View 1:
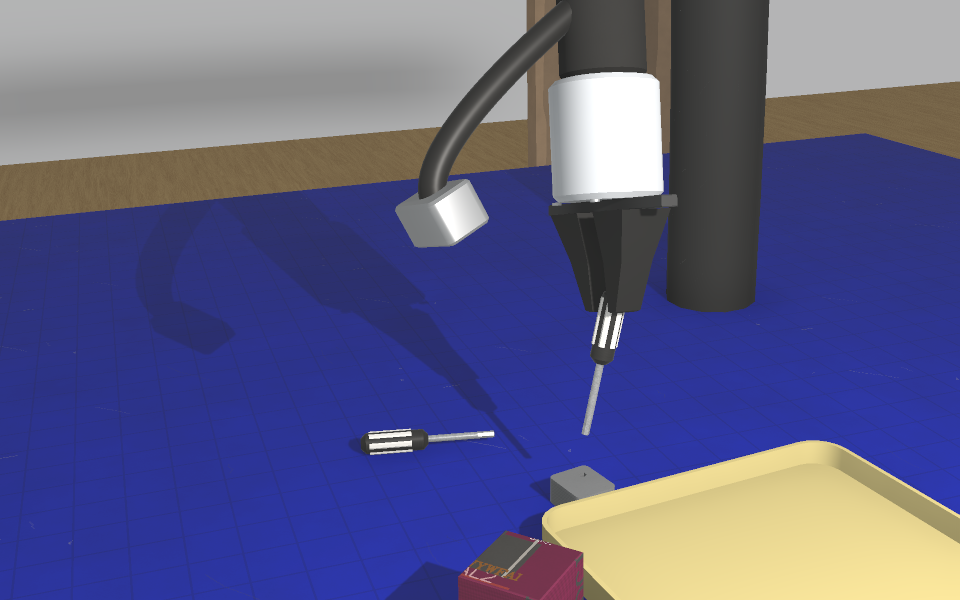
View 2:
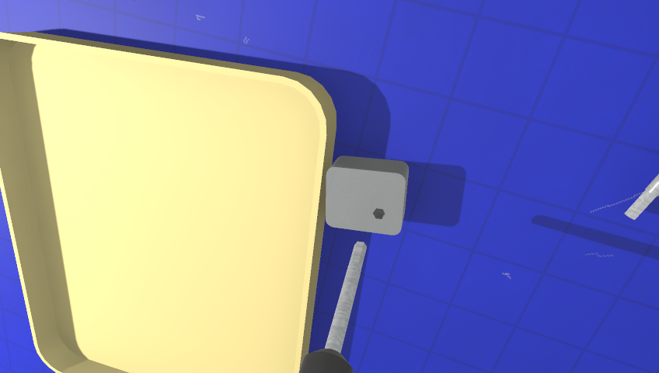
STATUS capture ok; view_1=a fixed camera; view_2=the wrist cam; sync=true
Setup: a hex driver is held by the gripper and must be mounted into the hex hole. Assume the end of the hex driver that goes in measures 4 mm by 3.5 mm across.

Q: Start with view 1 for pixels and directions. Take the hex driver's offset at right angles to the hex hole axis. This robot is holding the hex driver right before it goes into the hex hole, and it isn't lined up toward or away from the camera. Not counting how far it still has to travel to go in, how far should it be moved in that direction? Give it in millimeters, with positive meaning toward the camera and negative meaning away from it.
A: -1.8 mm
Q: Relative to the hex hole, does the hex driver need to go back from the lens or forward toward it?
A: Back from the lens, 1.8 mm.
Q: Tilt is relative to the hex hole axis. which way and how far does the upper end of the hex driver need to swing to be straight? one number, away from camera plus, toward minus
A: -8.5°
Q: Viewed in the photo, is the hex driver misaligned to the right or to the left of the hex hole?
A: Right
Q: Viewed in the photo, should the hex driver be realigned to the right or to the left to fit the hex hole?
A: Left
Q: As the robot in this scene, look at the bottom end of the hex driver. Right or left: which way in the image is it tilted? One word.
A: left
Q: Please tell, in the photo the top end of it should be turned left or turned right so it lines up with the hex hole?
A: left
